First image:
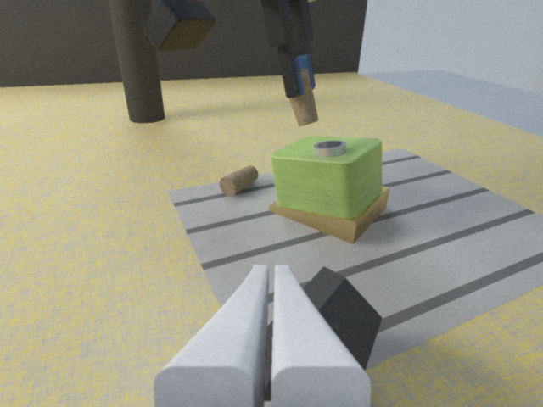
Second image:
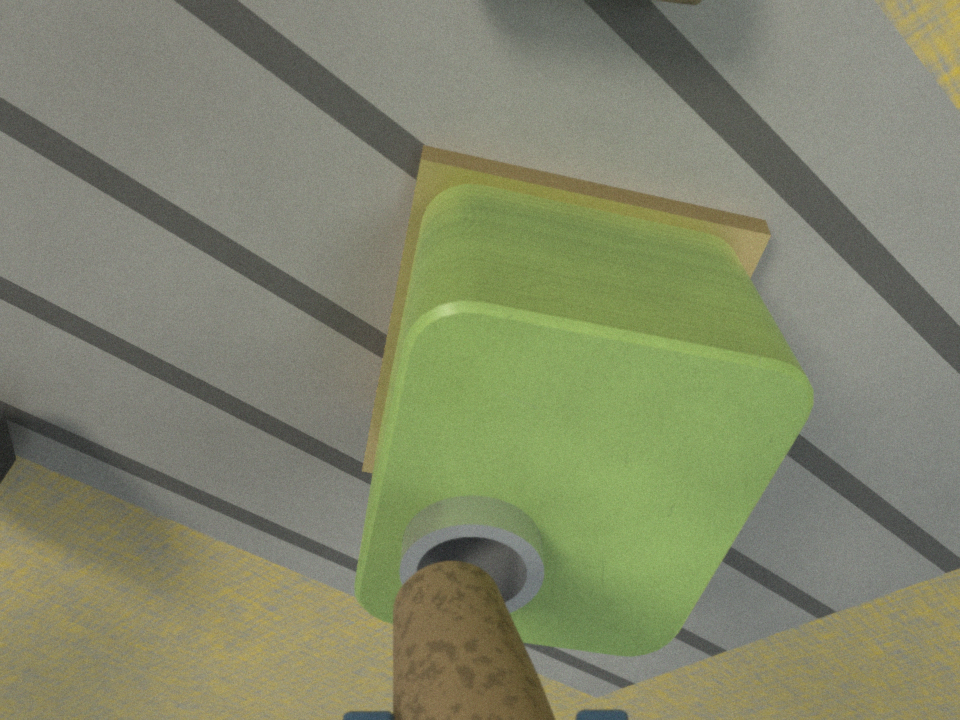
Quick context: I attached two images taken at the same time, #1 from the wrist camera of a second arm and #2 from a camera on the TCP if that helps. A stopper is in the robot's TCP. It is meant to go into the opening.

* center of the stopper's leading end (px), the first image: [308, 123]
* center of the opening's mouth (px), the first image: [329, 144]
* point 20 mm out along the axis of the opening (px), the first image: [328, 122]
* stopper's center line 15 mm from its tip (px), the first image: [304, 107]
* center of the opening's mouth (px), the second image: [471, 574]
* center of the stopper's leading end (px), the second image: [447, 607]
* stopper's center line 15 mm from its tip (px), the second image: [460, 669]
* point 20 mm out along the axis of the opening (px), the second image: [470, 662]
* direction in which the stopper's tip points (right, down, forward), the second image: [-0.18, -0.34, 0.92]
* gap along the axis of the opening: 21 mm
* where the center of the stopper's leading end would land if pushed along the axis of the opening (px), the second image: [451, 517]
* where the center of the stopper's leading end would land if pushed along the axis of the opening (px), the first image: [310, 146]

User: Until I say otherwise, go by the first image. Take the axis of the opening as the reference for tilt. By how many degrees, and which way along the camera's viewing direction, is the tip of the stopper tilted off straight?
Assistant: 15° toward the camera

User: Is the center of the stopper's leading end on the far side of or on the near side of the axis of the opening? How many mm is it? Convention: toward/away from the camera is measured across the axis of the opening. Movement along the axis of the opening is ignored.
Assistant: 1 mm to the far side

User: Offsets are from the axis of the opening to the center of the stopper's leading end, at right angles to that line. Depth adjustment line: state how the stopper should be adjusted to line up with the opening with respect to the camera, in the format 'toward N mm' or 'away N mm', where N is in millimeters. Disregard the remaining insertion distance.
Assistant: toward 1 mm

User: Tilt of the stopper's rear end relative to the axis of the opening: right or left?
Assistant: left

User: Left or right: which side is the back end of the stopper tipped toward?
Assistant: Left

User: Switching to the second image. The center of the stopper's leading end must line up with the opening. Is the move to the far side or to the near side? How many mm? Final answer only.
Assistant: 17 mm to the far side

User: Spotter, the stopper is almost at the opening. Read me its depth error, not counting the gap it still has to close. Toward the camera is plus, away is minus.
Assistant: +17 mm
